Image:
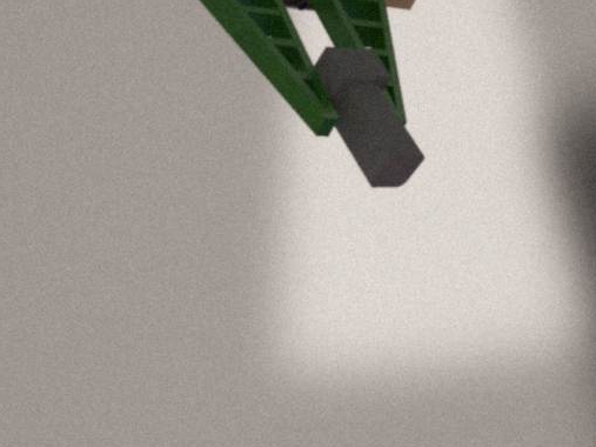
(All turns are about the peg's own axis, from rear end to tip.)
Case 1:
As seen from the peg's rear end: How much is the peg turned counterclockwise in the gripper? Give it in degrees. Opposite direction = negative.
5

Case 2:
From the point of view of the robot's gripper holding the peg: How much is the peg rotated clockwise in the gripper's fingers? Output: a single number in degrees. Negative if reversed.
-5

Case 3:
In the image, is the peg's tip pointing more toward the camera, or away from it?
toward

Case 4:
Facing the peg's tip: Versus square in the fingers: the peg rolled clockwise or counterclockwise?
clockwise
